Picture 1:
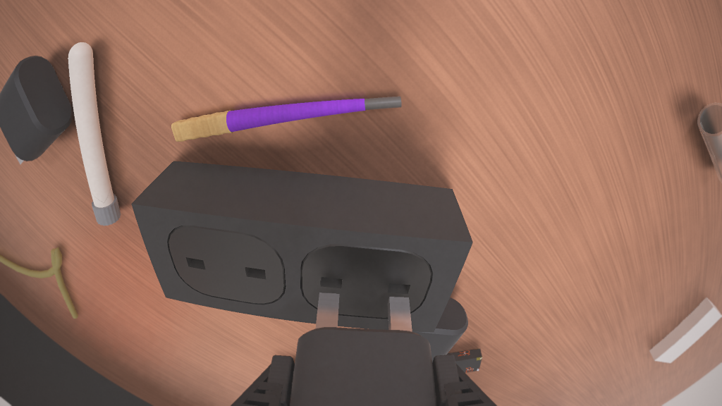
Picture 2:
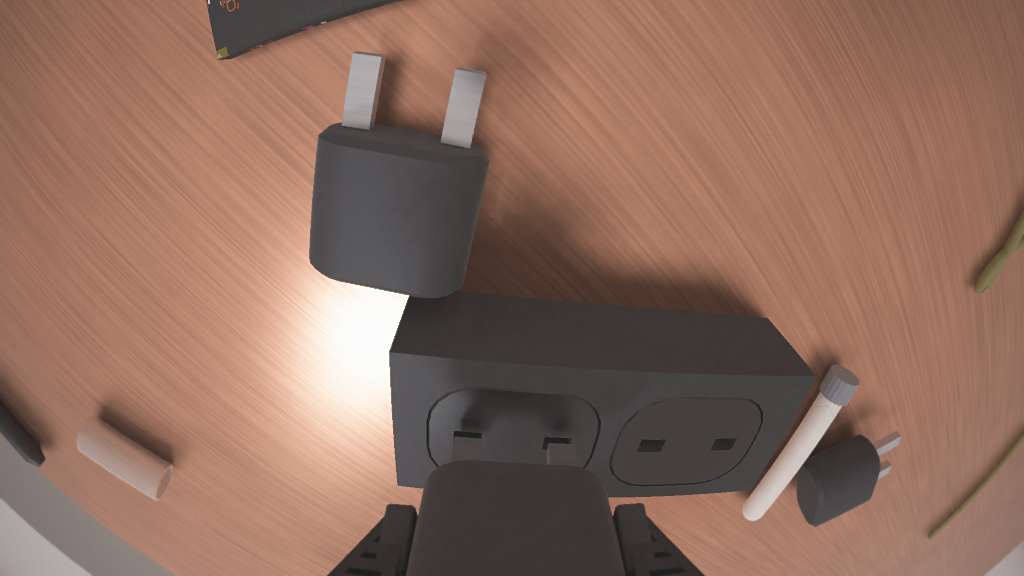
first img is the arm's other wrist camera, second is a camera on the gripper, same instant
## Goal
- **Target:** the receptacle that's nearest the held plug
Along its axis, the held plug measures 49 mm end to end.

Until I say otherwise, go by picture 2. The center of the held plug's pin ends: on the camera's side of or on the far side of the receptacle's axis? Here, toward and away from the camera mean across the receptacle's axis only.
camera's side
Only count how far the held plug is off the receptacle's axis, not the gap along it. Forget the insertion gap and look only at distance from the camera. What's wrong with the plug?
Too close to the camera.
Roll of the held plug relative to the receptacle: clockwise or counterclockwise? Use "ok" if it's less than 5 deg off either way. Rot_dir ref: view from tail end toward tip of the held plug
ok
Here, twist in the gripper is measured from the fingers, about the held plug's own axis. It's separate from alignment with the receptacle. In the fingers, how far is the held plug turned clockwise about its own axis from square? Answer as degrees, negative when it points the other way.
+5.4
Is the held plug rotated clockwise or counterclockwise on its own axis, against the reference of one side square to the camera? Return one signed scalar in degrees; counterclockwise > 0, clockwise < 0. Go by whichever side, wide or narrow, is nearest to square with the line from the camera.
-5.7
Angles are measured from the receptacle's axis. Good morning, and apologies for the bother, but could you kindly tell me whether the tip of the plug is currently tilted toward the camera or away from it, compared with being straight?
Away
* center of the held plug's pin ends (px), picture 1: [363, 297]
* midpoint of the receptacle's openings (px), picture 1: [365, 286]
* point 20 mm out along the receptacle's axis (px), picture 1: [364, 337]
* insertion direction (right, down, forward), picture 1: [0.02, -0.55, 0.84]
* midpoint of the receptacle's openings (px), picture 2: [512, 441]
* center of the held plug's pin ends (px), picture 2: [514, 446]
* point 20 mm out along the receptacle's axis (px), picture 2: [514, 507]
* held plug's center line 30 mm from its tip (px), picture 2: [515, 546]
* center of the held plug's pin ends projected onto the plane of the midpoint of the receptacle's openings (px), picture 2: [514, 436]
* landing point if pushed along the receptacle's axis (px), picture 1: [364, 290]
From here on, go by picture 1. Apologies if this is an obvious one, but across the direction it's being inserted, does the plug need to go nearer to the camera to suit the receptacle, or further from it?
nearer
